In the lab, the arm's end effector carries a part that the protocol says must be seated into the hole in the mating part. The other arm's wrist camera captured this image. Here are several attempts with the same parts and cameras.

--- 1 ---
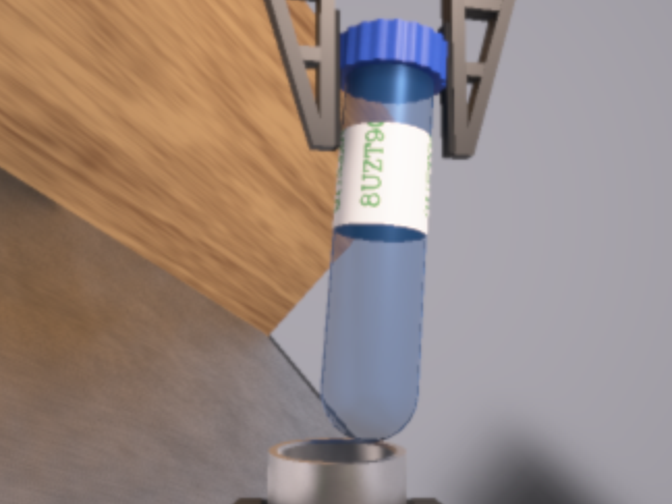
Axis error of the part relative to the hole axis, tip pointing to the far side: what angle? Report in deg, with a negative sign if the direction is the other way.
-5
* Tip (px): [366, 441]
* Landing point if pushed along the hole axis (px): [366, 446]

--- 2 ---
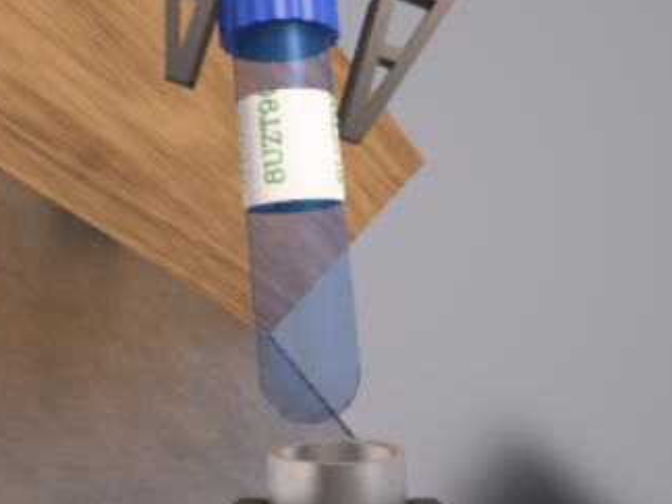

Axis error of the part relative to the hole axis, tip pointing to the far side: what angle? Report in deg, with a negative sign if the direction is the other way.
1
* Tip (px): [314, 423]
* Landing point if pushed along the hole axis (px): [314, 451]
